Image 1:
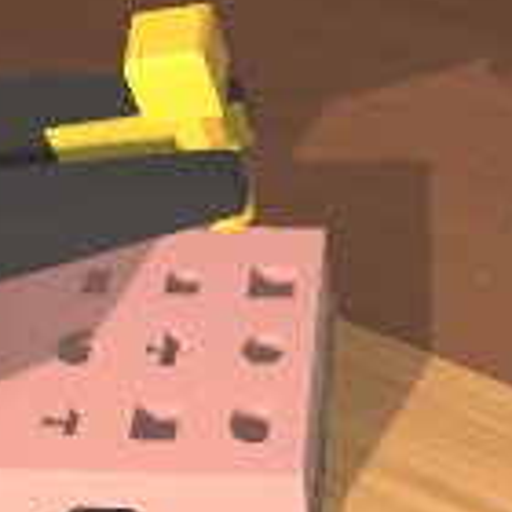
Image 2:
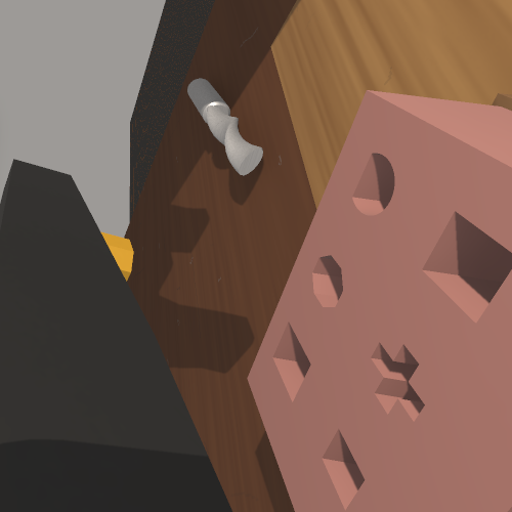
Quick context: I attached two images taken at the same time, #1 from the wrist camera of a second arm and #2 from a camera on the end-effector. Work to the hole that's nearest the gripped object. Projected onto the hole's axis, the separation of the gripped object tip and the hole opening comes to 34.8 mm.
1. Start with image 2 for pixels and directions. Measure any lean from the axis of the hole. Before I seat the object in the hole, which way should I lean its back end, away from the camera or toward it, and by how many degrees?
Away from the camera, by 12 degrees.

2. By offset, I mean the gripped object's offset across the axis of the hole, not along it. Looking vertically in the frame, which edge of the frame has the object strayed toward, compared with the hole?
The bottom edge

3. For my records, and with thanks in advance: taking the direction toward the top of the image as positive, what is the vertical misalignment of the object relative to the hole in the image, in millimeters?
-2.4 mm

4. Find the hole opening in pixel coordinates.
(326, 281)

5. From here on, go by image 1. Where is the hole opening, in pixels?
(263, 348)

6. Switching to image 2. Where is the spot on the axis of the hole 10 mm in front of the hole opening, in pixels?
(266, 272)

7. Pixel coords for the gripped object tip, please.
(122, 264)

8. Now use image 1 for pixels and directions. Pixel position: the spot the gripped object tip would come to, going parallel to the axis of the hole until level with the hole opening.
(248, 346)

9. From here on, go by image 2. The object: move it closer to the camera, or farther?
Farther

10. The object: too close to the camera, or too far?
Too close

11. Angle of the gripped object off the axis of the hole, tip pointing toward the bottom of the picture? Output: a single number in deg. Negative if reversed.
+6

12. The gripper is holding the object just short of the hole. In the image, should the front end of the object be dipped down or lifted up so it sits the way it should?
up

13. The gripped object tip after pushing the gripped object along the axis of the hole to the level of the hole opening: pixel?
(334, 297)

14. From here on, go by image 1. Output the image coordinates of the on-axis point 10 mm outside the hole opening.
(259, 313)

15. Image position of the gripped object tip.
(231, 212)

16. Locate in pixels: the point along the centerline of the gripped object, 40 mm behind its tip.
(174, 54)

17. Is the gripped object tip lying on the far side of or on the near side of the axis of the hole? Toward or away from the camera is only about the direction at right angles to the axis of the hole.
far side

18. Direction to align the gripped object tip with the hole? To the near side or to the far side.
near side

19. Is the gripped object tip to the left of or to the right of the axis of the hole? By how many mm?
left, 2.9 mm

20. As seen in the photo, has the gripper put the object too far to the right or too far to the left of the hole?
It has put it too far to the left.
